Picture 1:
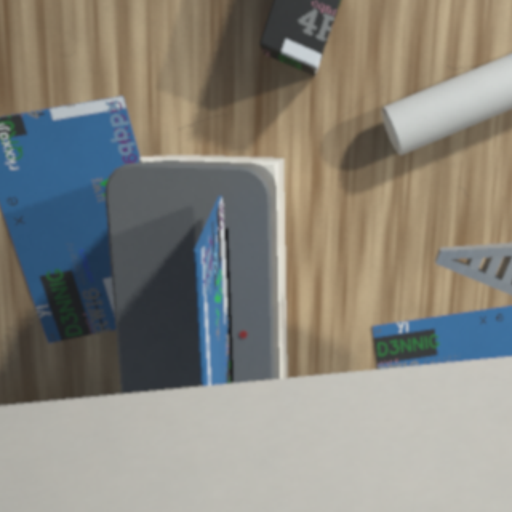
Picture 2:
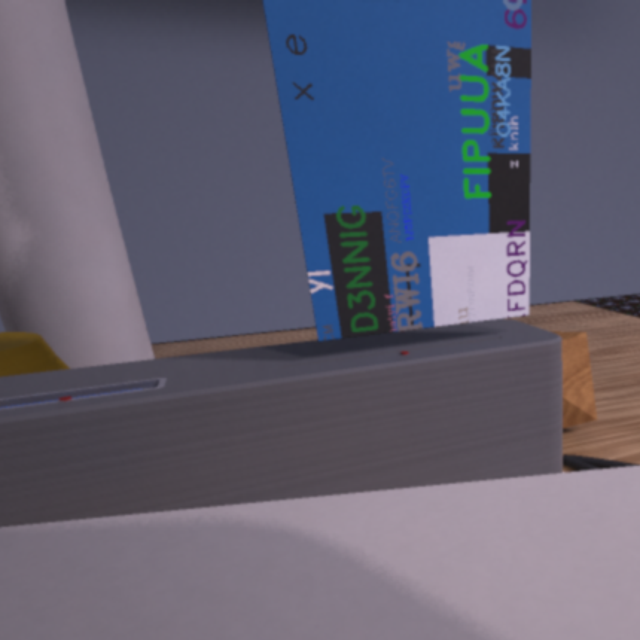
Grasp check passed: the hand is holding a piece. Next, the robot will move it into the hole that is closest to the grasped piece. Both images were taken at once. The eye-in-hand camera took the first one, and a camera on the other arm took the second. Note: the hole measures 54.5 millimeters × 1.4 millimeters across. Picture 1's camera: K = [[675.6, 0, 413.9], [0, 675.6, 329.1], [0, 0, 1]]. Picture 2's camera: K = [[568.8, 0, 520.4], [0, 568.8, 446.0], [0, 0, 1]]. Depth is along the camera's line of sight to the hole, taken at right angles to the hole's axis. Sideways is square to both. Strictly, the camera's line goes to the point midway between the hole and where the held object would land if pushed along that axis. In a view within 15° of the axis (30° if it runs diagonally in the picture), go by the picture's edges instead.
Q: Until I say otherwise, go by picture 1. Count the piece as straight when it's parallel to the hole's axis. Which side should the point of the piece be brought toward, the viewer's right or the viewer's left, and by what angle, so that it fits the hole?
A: The viewer's right, 4°
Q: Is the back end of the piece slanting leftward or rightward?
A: It slants rightward.
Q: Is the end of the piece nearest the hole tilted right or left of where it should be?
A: left
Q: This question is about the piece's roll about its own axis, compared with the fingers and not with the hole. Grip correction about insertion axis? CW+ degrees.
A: -6°
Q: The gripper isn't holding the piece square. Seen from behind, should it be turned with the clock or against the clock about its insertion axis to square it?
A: It should be turned against the clock.
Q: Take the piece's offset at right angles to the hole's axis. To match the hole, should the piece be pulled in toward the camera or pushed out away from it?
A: Pushed out
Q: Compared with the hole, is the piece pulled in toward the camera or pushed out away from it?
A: Pulled in
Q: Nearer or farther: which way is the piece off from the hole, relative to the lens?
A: Nearer
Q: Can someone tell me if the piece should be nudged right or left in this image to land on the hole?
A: It should be nudged right.
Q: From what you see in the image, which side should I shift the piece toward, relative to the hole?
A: The right
